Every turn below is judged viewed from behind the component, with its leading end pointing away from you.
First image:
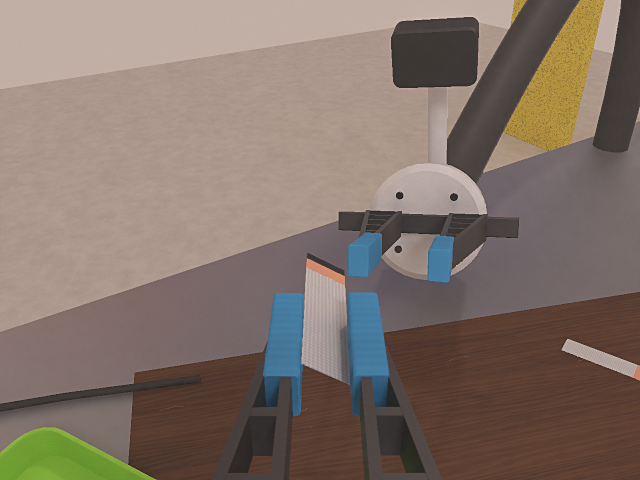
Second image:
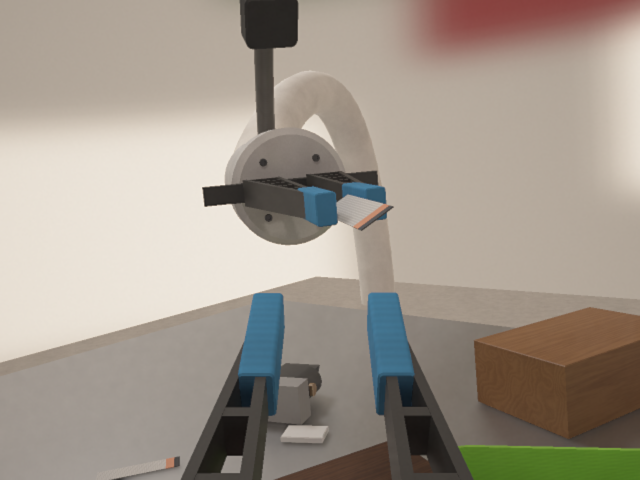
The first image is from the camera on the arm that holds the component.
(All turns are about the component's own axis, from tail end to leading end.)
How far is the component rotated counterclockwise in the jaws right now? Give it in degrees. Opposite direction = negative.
-30

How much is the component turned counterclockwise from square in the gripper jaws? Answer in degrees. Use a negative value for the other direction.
-30

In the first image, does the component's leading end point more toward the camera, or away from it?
Away
